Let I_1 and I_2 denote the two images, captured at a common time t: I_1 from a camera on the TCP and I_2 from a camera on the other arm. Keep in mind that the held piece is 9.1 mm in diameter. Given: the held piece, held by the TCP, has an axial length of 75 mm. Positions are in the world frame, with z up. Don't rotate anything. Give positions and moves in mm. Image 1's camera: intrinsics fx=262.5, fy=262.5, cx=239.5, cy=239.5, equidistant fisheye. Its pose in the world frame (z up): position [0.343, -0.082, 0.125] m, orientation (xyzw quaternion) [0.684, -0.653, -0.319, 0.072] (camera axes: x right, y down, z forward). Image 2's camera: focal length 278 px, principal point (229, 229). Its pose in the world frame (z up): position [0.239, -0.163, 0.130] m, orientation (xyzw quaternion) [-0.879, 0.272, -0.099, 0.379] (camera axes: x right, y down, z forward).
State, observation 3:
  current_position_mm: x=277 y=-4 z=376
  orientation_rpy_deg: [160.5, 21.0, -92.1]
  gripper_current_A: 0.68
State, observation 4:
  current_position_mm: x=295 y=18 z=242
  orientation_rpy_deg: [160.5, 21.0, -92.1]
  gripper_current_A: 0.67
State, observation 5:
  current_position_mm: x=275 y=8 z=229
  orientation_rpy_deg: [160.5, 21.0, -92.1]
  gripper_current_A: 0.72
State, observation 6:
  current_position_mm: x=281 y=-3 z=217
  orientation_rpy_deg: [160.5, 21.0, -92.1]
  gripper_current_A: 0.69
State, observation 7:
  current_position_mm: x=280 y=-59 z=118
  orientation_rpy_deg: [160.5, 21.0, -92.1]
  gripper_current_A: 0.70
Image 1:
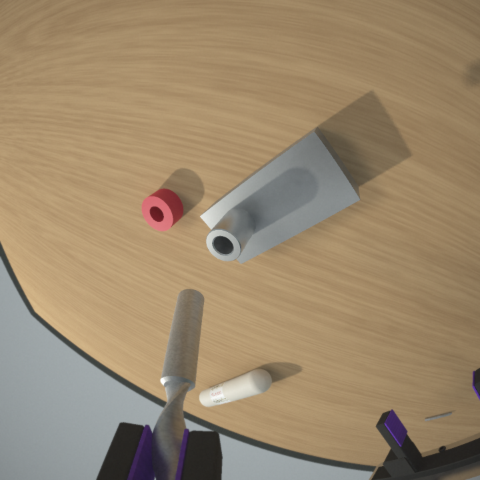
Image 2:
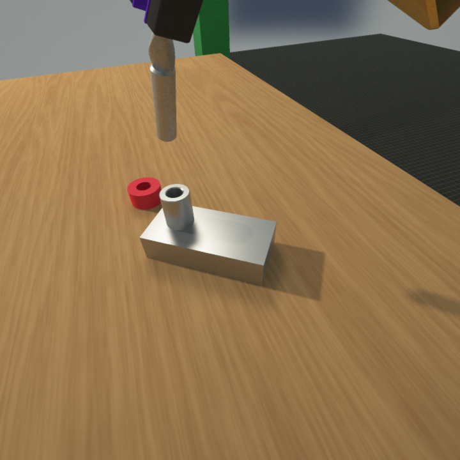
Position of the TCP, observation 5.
x=275 y=8 z=229
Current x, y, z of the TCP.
x=280 y=-59 z=118
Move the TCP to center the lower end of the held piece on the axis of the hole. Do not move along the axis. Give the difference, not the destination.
x=-1 y=3 z=0
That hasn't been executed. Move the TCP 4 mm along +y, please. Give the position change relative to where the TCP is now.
x=0 y=4 z=0
